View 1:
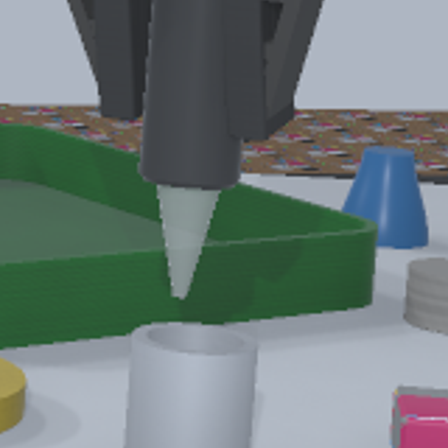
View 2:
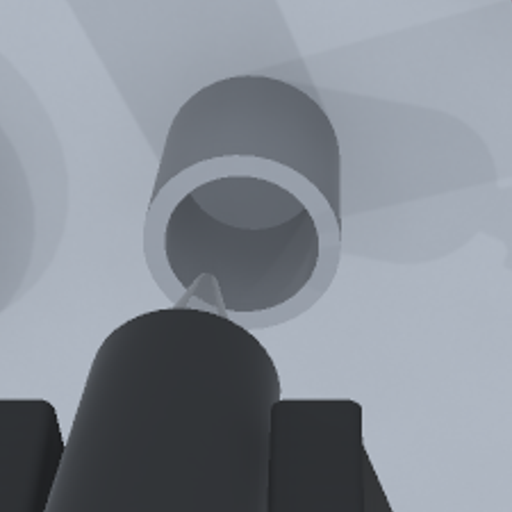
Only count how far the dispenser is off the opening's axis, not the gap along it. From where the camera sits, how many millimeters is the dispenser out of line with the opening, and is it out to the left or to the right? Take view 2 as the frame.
3 mm, to the left
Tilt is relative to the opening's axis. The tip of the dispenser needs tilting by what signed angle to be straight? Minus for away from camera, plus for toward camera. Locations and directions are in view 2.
+2°
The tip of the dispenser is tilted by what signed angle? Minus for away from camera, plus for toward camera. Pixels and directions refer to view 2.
-2°
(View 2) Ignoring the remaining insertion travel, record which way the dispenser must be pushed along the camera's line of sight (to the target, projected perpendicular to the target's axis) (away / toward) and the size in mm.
Toward, 1 mm
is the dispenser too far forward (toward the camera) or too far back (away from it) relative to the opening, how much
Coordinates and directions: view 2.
too far back, 1 mm
